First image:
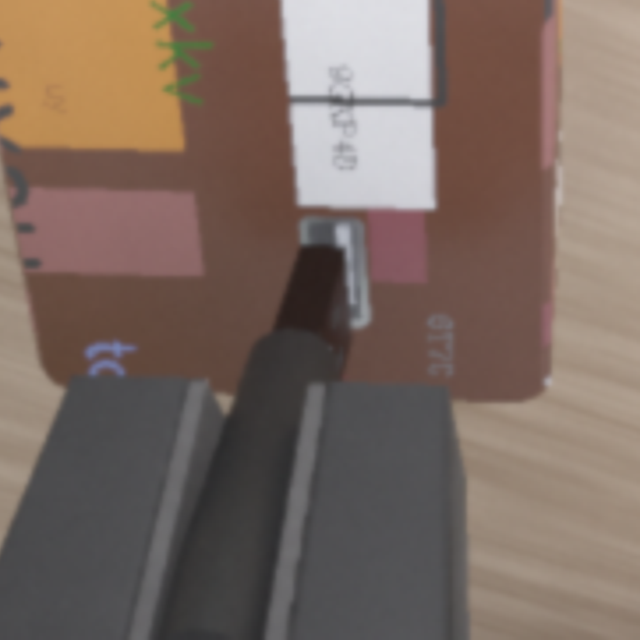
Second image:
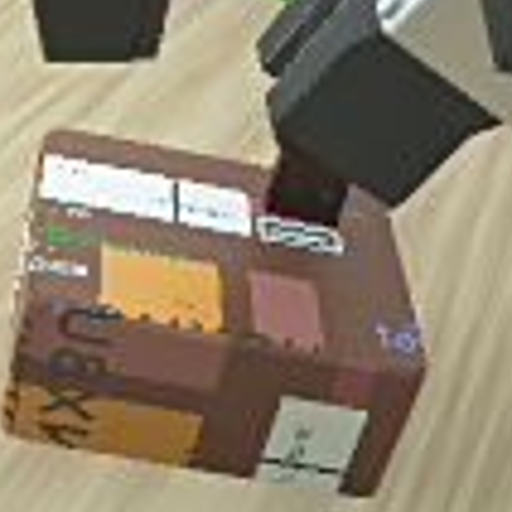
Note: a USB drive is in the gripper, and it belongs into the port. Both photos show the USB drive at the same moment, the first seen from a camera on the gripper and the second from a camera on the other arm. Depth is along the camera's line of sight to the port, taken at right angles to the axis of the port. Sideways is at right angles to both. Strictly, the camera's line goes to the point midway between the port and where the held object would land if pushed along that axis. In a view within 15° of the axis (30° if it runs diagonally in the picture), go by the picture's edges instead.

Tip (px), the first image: [327, 291]
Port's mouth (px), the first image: [335, 272]
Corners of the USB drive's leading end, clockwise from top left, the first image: [299, 242], [346, 243], [353, 339], [308, 338]
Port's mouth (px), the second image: [300, 235]
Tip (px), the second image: [299, 214]
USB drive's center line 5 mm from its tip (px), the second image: [308, 188]
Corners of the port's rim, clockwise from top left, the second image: [262, 220], [334, 234], [337, 250], [264, 236]
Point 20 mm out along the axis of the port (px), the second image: [333, 127]
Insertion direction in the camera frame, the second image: [-0.13, 0.79, 0.60]
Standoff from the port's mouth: 4 mm
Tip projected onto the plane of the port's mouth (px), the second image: [293, 233]
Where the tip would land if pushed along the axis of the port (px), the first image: [335, 264]
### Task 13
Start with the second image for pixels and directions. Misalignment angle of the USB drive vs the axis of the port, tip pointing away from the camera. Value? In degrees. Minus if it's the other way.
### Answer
0
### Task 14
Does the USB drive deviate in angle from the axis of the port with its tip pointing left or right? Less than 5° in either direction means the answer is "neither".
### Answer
neither
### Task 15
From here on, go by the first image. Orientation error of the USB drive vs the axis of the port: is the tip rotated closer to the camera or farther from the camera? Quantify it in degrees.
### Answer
0°
